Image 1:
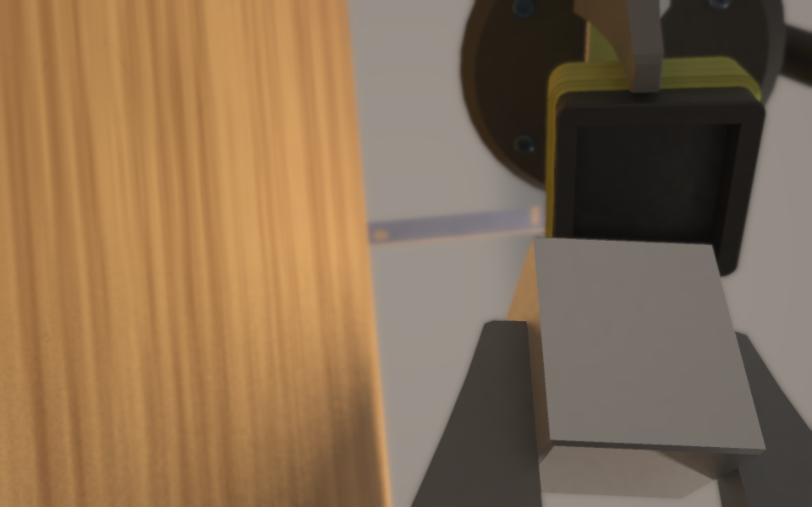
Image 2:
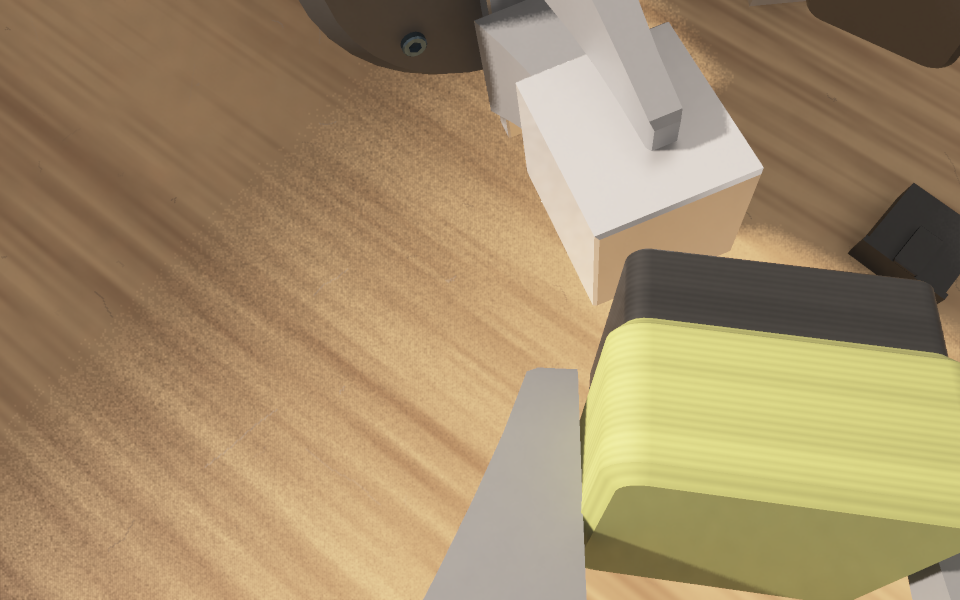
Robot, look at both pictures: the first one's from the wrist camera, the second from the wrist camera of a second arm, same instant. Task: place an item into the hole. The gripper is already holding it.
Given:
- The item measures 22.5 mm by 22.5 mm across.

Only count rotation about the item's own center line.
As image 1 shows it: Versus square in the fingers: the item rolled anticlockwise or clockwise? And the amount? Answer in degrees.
0.0°
